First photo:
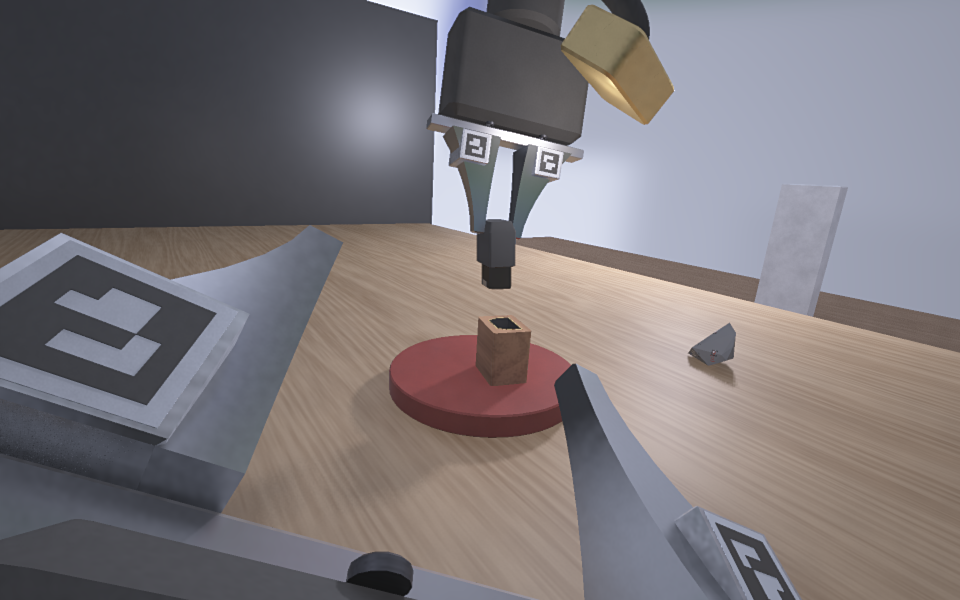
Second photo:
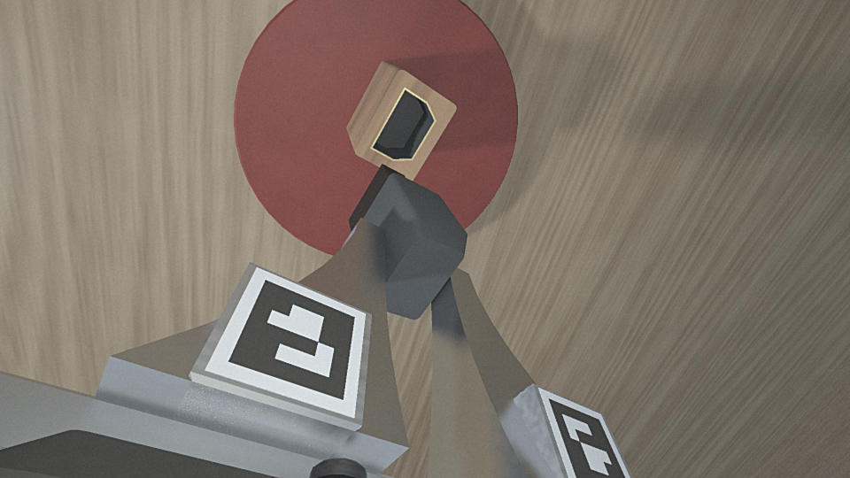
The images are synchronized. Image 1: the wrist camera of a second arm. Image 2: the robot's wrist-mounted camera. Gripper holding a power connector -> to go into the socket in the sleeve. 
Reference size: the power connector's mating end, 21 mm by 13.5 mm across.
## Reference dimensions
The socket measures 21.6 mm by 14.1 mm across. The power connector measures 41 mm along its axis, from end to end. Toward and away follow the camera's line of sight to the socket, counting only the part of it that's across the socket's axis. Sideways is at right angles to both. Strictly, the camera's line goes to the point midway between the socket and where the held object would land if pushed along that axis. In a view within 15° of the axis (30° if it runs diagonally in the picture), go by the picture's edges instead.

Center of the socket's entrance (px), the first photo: [503, 323]
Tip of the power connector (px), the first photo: [495, 285]
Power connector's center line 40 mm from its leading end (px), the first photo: [495, 222]
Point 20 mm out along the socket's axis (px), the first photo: [506, 291]
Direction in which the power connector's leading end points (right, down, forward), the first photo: [0.00, 0.97, 0.25]
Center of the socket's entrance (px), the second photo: [406, 129]
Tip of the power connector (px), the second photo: [383, 200]
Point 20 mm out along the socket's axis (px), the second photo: [420, 145]
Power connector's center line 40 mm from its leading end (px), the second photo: [416, 277]
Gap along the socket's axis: 18.3 mm
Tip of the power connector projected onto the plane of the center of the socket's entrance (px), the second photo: [374, 180]
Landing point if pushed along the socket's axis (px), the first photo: [493, 313]
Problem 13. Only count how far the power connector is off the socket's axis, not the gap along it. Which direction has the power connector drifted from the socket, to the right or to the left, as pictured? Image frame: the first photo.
It has drifted to the left.
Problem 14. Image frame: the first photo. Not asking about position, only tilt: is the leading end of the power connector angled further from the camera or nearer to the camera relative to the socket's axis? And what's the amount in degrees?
Nearer, 1°
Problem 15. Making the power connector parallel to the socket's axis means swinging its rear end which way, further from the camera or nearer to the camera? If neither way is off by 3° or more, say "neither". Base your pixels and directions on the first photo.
neither
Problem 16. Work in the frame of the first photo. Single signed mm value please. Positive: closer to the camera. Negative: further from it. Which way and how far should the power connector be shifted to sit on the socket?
19.5
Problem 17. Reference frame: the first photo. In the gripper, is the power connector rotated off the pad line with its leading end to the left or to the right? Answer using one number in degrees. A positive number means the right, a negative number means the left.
11
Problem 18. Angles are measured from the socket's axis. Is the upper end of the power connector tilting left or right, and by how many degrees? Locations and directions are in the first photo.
Left, 4 degrees
